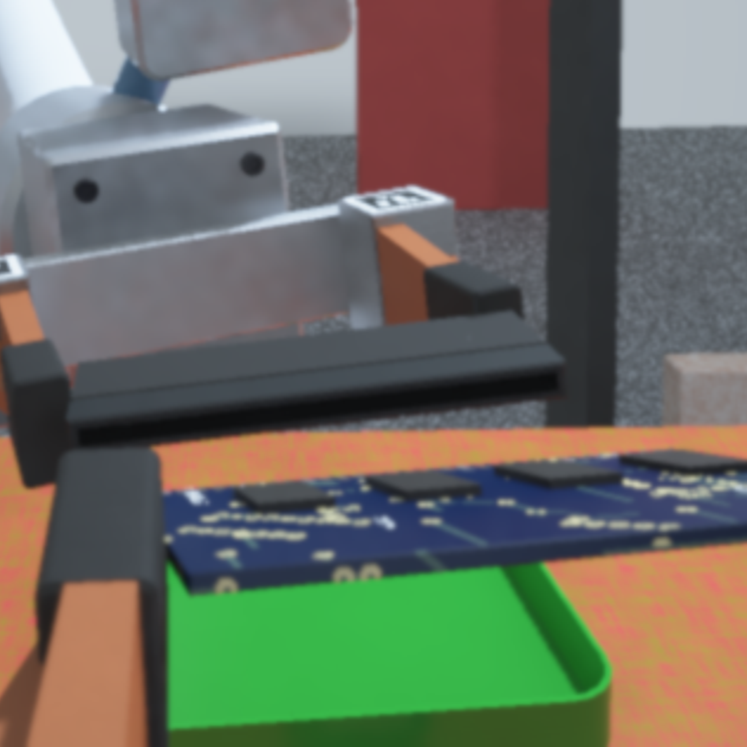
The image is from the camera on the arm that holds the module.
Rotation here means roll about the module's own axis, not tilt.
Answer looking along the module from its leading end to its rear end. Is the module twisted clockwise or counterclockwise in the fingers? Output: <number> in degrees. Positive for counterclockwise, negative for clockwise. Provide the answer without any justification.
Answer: -1
